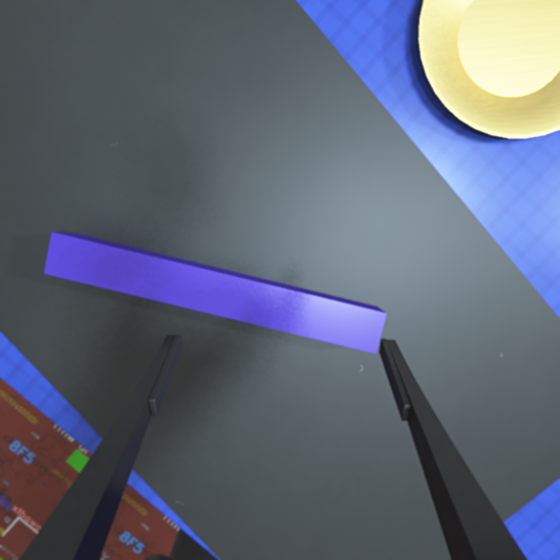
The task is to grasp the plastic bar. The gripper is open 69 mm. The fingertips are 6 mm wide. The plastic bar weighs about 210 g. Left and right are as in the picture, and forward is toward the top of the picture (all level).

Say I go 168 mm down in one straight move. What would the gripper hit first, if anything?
The plastic bar
